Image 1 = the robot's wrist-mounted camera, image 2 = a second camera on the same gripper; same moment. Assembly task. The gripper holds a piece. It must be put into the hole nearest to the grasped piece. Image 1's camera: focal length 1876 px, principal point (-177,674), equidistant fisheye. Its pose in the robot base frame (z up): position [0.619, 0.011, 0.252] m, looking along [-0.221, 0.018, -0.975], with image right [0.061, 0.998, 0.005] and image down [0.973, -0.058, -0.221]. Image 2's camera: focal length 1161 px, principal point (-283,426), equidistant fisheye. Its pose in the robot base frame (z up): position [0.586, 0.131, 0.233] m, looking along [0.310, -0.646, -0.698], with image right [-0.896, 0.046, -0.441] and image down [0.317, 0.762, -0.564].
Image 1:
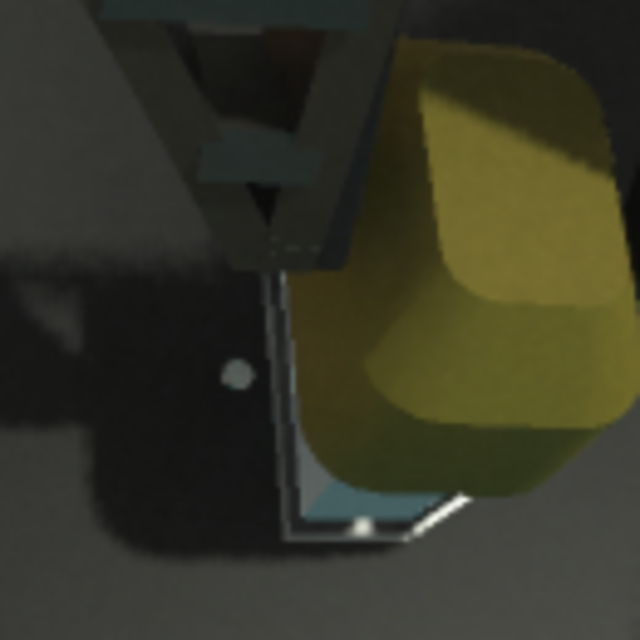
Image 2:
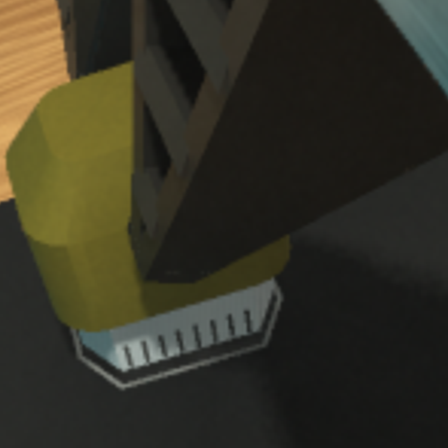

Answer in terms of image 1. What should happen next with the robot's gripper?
It's lined up and straight, so push it straight in.
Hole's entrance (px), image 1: (370,380)
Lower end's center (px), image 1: (376,369)
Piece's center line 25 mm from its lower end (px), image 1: (505,201)
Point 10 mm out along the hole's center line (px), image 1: (413,321)
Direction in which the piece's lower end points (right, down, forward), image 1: [-0.02, 0.22, 0.98]
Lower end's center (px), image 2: (176,307)
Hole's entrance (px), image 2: (177,317)
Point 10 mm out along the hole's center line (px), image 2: (162,253)
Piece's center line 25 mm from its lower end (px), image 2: (130,129)
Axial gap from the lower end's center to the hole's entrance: 1.6 mm
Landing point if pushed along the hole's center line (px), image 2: (178,317)
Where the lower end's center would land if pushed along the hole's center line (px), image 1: (370,378)

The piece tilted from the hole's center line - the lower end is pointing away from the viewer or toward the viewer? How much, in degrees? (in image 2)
Away, 0.7°
